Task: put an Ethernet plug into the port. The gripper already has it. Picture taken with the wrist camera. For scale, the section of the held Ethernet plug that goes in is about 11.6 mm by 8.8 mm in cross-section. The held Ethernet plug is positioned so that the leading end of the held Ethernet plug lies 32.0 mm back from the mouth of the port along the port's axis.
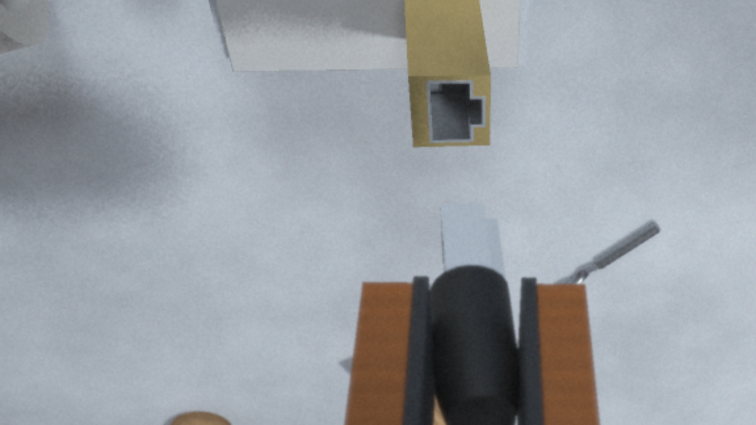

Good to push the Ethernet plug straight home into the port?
Yes. It's lined up and straight, so slide it straight in.
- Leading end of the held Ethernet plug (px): x=462, y=230
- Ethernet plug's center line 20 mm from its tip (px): x=471, y=323
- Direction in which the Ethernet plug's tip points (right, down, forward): [-0.14, -0.76, 0.63]
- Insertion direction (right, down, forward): [-0.14, -0.76, 0.63]
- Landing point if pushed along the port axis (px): x=451, y=112
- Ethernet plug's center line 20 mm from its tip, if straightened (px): x=471, y=324
